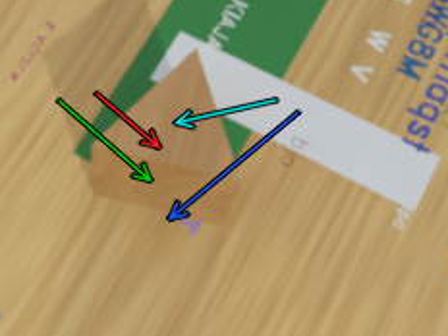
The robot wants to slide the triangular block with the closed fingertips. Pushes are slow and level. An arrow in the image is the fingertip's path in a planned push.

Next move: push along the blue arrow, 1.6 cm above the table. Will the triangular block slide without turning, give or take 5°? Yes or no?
No
